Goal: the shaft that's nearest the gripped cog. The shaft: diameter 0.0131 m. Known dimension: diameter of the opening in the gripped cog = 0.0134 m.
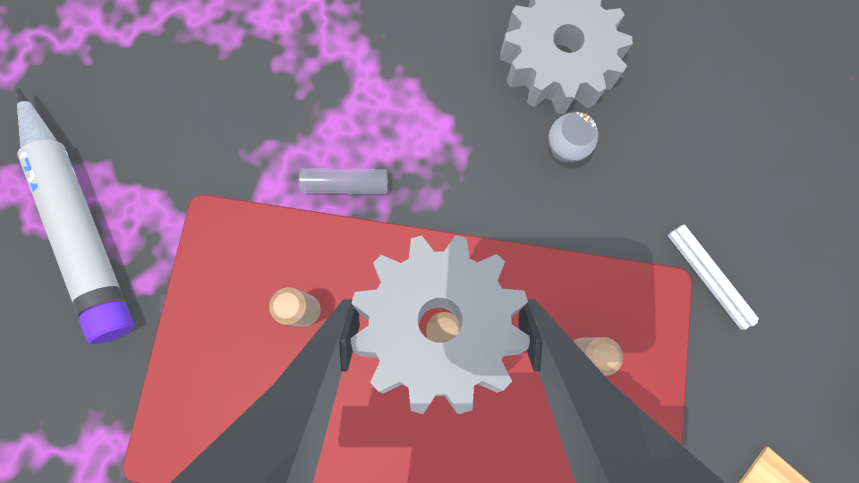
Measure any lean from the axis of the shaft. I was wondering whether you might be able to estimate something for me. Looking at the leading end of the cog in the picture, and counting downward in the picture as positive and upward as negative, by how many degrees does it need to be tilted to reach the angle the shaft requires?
-7°
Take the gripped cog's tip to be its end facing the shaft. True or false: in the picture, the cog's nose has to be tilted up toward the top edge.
True
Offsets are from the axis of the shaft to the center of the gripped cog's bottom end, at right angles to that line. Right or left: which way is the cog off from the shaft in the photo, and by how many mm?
Left, 2.4 mm
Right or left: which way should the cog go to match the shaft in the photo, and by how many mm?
Right, 2.4 mm
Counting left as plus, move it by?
-2.4 mm
